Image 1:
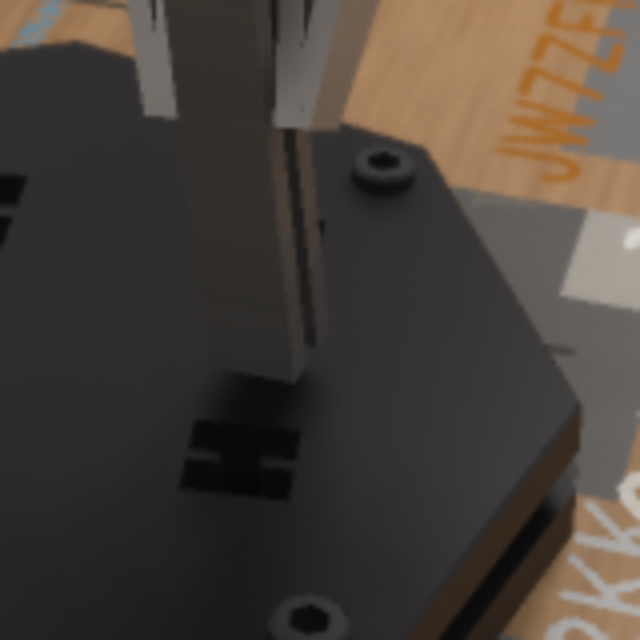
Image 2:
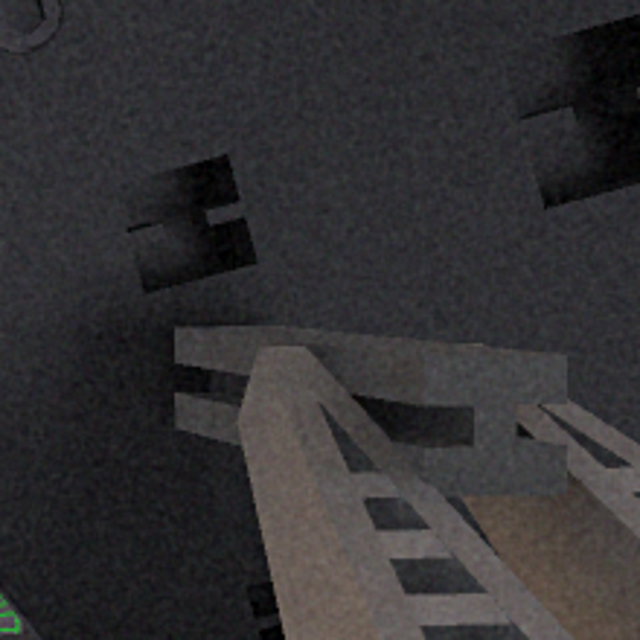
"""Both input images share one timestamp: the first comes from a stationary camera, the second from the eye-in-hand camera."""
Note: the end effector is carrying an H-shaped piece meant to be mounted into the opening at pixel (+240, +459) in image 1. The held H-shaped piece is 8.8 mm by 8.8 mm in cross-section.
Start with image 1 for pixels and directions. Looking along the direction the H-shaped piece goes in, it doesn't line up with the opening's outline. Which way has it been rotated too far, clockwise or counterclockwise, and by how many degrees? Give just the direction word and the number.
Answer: clockwise 15.1
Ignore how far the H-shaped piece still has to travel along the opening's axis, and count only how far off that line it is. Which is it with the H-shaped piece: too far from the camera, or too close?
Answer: Too far from the camera, 13 mm.
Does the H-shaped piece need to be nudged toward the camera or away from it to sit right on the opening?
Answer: Toward it
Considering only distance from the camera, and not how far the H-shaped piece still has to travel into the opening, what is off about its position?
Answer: It is too far from the camera
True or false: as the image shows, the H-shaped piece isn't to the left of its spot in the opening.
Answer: True
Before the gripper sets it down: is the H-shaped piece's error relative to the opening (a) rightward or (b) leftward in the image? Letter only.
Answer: a
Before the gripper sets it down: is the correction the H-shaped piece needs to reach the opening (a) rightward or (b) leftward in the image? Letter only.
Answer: b
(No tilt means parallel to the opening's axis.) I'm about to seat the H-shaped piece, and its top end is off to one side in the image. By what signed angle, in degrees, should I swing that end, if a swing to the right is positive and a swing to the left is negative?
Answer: 5.3°
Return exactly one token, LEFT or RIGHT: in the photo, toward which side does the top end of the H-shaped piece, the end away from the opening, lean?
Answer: LEFT
